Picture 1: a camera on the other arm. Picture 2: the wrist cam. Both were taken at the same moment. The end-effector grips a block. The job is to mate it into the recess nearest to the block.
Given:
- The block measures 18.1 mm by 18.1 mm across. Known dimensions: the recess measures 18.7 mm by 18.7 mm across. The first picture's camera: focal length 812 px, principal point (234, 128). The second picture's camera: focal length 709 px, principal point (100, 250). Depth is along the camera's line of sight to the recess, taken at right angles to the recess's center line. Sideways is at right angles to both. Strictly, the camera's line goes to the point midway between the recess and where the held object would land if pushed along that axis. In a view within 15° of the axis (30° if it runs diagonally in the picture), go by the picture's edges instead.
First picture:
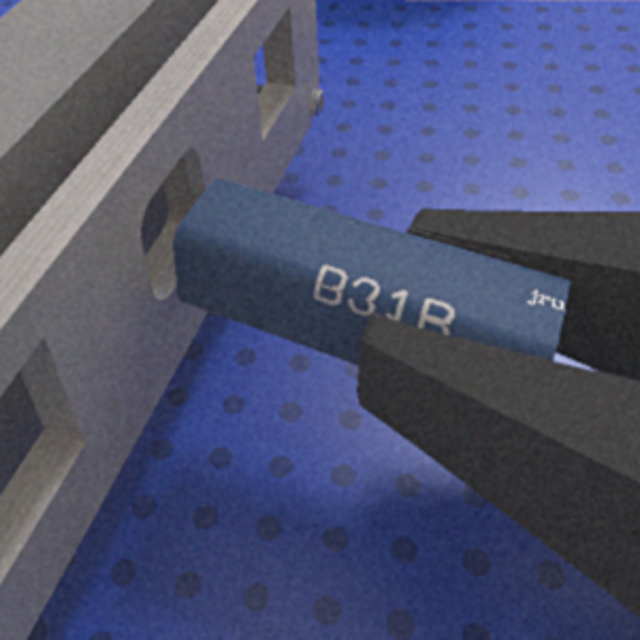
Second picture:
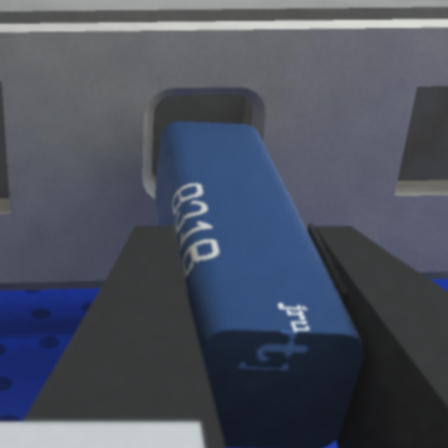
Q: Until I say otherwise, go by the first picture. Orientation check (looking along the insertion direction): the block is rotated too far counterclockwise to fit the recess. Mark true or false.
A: False
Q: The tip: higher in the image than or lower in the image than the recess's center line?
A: lower
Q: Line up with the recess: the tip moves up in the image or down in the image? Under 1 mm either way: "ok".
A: up
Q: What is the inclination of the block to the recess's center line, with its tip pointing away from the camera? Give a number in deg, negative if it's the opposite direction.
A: -1
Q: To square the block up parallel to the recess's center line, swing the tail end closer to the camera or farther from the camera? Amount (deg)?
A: closer, 1°
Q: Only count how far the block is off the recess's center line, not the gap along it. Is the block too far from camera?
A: Yes
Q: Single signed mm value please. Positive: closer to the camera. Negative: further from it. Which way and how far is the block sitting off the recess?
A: -2.1
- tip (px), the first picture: (199, 239)
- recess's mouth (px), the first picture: (177, 223)
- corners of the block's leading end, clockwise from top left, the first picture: (220, 170), (223, 243), (178, 308), (171, 233)
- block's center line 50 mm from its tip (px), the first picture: (482, 331)
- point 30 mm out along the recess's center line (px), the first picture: (339, 259)
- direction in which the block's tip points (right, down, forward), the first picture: [-0.90, -0.24, 0.37]
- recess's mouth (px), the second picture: (203, 147)
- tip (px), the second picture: (205, 168)
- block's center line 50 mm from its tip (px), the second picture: (256, 337)
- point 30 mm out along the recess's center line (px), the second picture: (238, 213)
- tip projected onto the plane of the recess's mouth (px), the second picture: (202, 160)
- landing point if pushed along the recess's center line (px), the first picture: (180, 234)
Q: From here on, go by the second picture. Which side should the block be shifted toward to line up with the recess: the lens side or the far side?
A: the lens side
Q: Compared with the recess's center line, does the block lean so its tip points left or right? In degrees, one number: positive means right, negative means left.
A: 4
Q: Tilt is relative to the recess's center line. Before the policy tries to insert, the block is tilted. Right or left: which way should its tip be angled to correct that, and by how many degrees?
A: Left, 4 degrees
